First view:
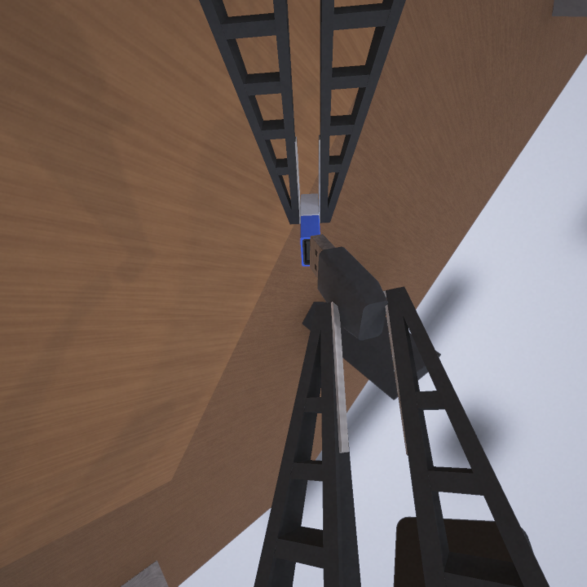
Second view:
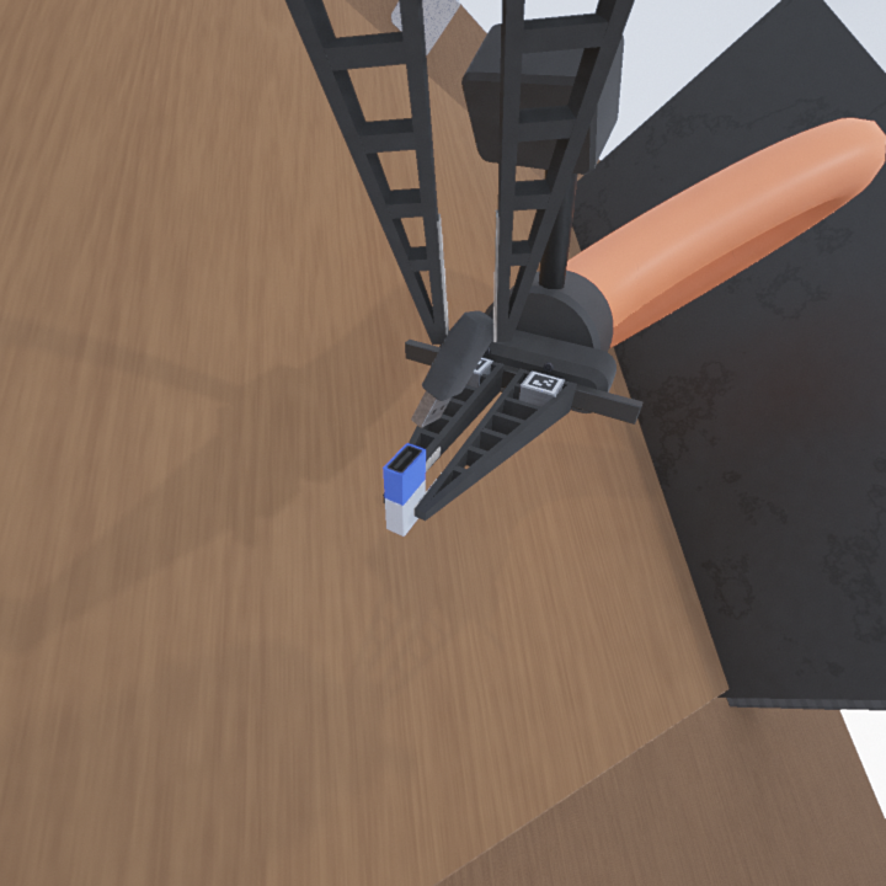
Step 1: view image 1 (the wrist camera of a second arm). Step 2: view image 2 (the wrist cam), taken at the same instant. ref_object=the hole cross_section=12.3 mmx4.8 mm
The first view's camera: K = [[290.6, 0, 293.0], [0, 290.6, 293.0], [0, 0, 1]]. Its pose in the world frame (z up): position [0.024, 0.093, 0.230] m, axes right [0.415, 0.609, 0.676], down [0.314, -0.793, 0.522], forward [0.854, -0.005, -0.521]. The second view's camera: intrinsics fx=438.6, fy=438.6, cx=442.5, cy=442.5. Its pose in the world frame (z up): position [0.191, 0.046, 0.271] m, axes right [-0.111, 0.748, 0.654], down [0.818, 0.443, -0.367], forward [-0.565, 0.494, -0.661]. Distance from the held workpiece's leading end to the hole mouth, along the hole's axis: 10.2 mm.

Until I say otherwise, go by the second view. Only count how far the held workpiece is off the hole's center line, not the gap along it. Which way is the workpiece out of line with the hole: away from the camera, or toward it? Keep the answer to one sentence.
It is out of line away from the camera.
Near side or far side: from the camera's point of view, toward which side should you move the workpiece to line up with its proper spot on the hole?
Near side
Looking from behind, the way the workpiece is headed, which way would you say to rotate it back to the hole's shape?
Counterclockwise.
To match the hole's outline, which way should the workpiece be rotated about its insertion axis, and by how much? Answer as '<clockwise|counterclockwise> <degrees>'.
counterclockwise 5.3
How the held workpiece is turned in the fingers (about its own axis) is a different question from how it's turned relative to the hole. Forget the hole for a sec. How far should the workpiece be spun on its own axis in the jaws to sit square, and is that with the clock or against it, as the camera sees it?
29.6 degrees against the clock
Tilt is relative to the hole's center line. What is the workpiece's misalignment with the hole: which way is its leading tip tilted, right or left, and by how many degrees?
Left, 23.8 degrees
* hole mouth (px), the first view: (310, 252)
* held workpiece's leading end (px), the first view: (315, 251)
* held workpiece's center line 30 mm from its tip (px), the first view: (358, 303)
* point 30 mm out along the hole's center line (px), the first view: (312, 316)
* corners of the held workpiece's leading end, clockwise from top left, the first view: (310, 235), (323, 233), (321, 265), (309, 267)
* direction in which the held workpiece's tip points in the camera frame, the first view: [-0.31, -0.56, 0.77]
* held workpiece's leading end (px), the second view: (425, 419)
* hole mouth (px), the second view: (405, 458)
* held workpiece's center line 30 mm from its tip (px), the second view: (469, 339)
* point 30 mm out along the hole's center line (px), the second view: (403, 376)
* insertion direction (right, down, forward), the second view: [-0.04, 0.79, 0.61]
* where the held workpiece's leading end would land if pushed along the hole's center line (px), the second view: (424, 444)
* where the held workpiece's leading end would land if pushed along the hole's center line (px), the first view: (315, 231)
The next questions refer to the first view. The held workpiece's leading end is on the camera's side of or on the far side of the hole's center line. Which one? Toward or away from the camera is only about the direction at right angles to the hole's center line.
camera's side
